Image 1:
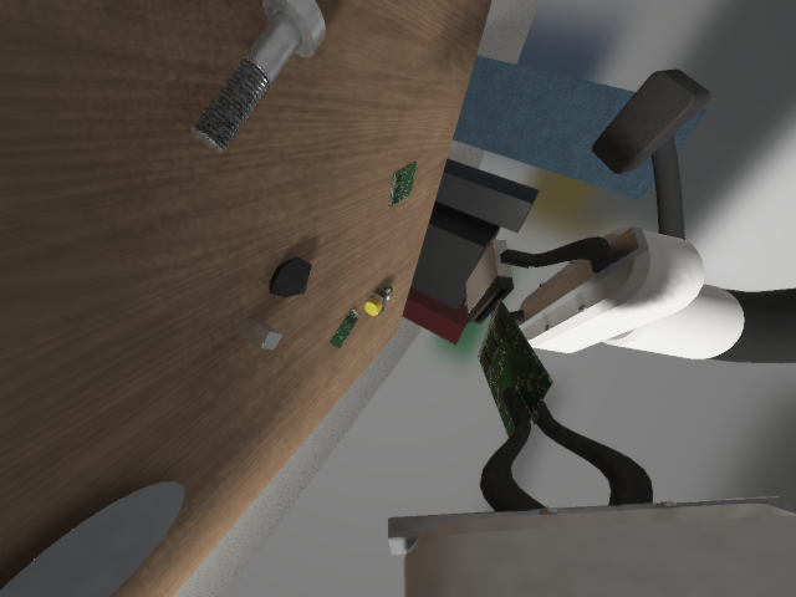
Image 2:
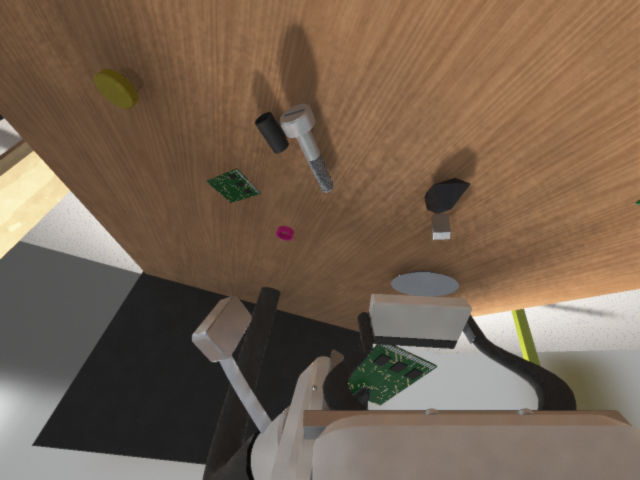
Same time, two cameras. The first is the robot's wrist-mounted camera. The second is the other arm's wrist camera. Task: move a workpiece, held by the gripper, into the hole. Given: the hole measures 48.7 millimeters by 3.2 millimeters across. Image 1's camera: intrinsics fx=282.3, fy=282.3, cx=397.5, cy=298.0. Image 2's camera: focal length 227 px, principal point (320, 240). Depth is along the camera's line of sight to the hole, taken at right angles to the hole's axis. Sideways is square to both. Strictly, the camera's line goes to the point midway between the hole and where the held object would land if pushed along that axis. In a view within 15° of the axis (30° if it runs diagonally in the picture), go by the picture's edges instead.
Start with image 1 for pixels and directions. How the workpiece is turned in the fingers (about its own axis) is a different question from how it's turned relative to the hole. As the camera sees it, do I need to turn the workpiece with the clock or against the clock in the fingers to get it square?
against

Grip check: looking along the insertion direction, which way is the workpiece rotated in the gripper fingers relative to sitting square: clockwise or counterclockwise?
Clockwise

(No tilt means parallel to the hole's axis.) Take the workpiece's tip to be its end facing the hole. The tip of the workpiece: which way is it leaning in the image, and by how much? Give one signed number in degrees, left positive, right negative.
13°

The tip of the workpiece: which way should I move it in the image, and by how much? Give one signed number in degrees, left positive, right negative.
-13°

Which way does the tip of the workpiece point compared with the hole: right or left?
Left

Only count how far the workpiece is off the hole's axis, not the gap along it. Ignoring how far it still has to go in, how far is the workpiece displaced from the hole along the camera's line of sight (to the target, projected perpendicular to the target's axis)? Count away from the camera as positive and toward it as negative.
+4 mm

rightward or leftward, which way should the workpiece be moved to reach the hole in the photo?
rightward

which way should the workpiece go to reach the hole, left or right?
right

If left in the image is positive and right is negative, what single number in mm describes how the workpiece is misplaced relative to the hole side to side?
+2 mm

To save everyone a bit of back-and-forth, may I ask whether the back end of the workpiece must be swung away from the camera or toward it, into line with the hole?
Away
